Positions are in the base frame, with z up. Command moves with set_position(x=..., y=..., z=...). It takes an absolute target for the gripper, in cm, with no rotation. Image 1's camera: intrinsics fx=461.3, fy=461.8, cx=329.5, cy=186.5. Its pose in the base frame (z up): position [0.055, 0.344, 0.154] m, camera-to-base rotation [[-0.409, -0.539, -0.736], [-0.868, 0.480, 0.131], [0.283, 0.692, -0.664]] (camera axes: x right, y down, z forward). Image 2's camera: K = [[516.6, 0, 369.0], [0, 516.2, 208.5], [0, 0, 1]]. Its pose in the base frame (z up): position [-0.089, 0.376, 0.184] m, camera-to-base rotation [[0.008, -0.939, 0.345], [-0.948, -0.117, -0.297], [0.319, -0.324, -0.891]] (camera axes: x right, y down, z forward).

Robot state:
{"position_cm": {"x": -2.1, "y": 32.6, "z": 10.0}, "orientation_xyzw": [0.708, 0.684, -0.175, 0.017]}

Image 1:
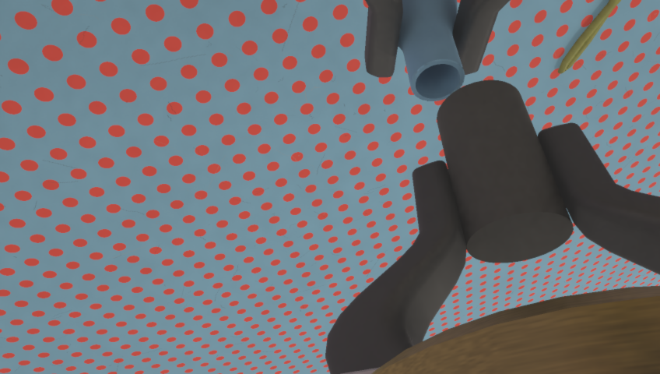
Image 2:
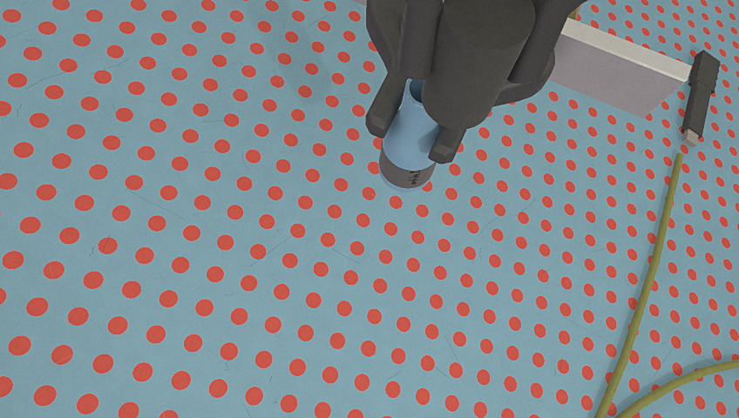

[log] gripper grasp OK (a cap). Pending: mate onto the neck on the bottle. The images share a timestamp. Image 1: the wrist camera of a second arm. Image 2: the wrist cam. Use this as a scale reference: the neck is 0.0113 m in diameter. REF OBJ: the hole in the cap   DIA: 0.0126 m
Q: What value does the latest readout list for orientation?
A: [0.708, 0.684, -0.175, 0.017]

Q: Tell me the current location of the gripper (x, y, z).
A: {"x": -2.1, "y": 32.6, "z": 10.0}

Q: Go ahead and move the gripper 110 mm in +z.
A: set_position(x=-2.1, y=32.6, z=21.0)

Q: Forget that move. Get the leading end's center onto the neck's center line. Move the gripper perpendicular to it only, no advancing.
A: set_position(x=-1.5, y=33.2, z=9.8)
